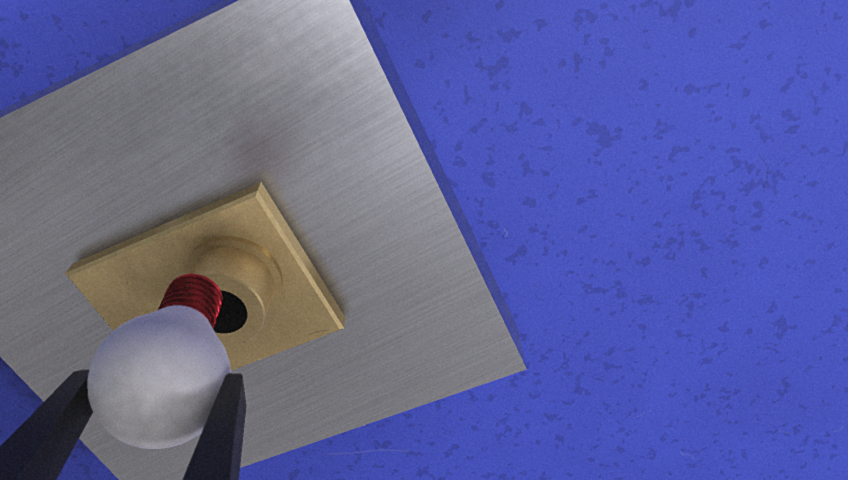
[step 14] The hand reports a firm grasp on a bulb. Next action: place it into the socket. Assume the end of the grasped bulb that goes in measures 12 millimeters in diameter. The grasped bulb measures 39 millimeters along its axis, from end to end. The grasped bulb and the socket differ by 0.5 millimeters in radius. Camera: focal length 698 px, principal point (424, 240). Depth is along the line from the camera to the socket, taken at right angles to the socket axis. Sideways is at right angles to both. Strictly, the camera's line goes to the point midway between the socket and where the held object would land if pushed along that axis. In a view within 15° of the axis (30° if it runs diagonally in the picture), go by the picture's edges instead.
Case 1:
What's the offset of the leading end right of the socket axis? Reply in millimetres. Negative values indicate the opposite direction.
-7
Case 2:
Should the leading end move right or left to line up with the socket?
right
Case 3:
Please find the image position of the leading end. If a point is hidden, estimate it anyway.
(195, 294)
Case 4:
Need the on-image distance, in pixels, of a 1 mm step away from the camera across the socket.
3.3
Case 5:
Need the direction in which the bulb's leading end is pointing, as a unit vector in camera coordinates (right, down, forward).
[-0.05, -0.51, 0.86]
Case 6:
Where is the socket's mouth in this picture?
(220, 312)
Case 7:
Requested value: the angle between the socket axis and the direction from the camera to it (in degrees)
39°
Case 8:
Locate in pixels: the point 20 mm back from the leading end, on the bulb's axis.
(171, 355)
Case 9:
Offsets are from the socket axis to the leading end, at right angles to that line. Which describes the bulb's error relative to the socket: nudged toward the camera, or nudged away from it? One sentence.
It's nudged toward the camera.
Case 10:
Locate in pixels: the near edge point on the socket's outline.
(229, 292)
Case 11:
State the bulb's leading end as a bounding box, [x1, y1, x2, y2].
[168, 272, 222, 316]
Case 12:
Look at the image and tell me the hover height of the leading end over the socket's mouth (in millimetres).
14 mm
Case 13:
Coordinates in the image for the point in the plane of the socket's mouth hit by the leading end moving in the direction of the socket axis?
(211, 261)
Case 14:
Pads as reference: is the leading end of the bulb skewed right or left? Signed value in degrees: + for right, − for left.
-3
